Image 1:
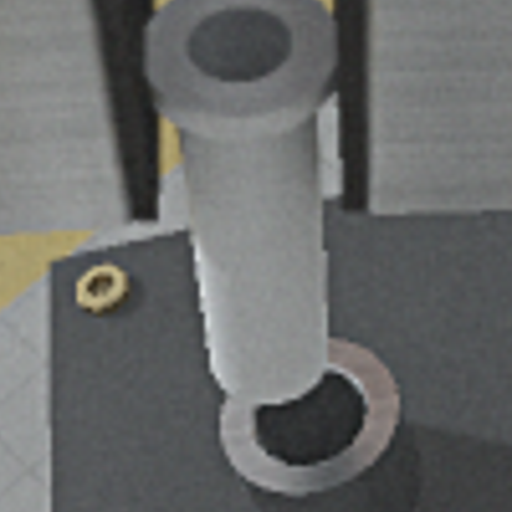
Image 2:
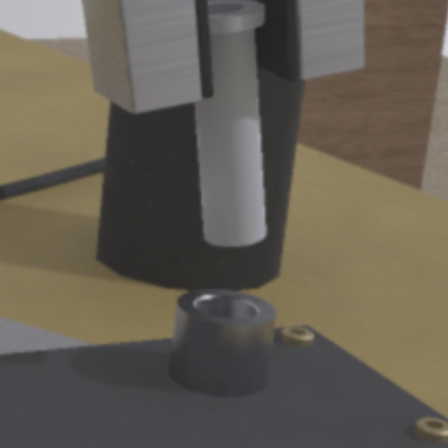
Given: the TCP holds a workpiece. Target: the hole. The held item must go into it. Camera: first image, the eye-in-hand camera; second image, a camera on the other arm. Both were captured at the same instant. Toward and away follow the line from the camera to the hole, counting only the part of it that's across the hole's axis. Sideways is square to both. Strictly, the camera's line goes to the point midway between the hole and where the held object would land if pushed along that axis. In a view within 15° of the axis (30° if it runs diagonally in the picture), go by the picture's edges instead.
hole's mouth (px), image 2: [226, 306]
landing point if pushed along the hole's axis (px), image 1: [301, 428]
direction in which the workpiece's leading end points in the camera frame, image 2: [0.08, 0.94, 0.34]
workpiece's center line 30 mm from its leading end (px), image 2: [221, 22]
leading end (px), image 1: [269, 354]
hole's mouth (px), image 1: [308, 413]
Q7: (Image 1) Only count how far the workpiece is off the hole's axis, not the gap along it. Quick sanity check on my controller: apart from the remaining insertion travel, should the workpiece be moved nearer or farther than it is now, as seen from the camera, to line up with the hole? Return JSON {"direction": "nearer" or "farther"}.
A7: {"direction": "farther"}
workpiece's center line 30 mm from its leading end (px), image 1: [242, 65]
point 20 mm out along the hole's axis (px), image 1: [241, 257]
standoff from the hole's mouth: 10 mm
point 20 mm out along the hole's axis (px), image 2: [243, 168]
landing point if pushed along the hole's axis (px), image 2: [226, 303]
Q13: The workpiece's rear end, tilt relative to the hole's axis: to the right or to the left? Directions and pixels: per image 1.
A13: right
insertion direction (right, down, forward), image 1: [0.20, 0.46, 0.87]
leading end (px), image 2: [234, 235]
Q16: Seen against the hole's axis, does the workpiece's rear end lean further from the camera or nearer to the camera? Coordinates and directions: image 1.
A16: nearer
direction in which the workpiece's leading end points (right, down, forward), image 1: [0.01, 0.46, 0.89]
